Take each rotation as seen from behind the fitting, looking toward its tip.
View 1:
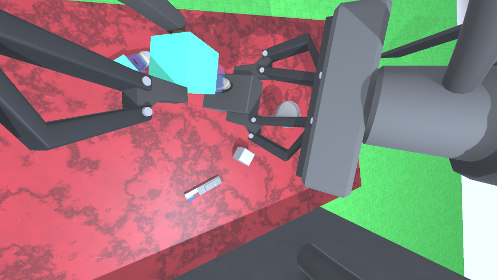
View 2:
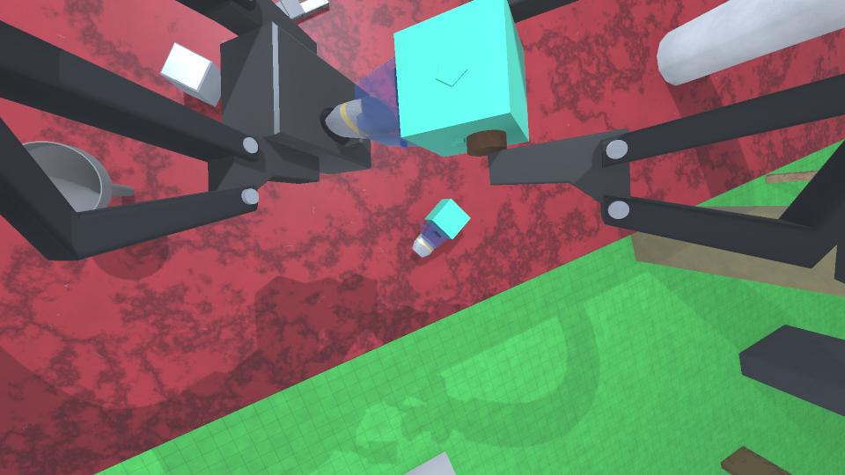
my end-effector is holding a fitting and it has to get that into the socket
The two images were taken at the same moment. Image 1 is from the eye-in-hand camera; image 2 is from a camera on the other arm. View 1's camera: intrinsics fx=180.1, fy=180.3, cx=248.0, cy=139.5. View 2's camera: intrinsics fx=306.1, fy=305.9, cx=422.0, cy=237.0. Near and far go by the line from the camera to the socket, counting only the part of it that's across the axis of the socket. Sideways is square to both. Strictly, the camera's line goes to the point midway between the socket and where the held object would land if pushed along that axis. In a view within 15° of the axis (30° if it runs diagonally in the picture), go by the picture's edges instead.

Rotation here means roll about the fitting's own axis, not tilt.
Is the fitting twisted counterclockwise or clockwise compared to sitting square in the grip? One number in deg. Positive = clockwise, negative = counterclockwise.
8.5
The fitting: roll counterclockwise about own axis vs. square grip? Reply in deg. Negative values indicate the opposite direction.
-8.5
